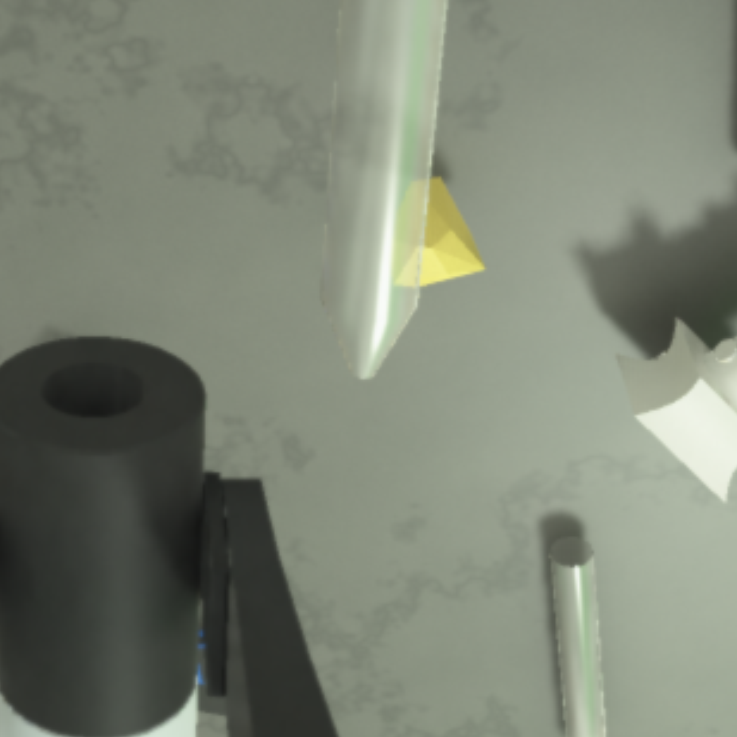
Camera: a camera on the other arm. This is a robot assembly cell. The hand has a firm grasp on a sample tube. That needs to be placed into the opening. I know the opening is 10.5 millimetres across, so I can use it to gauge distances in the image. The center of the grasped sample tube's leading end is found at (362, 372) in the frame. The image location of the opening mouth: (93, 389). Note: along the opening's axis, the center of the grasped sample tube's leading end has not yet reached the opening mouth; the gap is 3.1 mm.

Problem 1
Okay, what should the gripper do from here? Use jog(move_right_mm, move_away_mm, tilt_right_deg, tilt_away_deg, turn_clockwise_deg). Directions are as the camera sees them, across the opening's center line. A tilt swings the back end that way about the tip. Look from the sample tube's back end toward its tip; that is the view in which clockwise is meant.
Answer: jog(-26.0, -0.3, 0, 0, 0)
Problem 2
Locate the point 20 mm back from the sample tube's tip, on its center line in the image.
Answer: (378, 183)
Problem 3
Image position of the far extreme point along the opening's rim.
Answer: (98, 362)
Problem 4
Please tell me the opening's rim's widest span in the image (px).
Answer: 105
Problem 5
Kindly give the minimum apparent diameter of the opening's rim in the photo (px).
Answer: 55
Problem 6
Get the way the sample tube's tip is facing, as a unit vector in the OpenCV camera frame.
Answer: [0.03, 0.89, 0.45]
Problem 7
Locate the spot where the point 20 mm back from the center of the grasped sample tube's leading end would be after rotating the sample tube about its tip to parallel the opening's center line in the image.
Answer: (378, 183)
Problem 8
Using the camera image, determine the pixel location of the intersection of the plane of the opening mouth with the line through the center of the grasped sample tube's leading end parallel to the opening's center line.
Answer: (360, 400)
